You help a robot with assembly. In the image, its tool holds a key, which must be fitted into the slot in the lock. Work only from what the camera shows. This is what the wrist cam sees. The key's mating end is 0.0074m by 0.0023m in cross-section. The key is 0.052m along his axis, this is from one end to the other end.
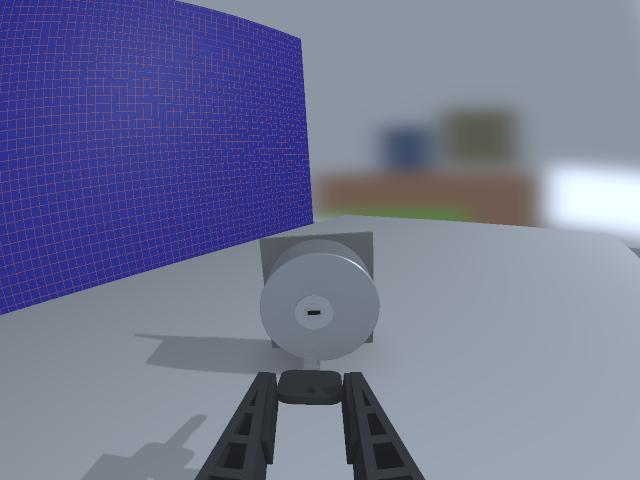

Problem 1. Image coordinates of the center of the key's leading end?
(313, 351)
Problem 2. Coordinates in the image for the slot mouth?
(314, 312)
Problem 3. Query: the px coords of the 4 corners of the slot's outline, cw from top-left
(307, 310), (320, 310), (320, 314), (307, 315)
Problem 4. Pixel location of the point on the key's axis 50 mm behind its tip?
(309, 398)
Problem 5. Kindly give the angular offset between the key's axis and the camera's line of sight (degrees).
20°
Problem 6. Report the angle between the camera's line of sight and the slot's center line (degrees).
26°
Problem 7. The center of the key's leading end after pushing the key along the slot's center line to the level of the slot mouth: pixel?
(314, 312)
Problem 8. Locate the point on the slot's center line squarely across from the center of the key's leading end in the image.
(313, 351)
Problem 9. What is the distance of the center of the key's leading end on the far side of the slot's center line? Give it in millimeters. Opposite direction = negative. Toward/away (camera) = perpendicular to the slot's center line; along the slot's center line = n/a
0
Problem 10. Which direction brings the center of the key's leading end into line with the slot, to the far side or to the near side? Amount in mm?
0 mm
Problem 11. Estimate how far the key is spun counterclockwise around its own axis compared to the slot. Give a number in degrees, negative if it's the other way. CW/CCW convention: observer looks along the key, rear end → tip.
-4
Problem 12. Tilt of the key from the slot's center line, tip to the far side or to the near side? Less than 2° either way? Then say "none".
far side
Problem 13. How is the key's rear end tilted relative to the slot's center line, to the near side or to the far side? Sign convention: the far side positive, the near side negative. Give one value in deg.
-13
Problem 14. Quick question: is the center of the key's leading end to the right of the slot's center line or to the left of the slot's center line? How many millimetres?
0 mm
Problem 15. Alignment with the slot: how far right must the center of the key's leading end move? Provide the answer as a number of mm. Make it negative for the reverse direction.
0
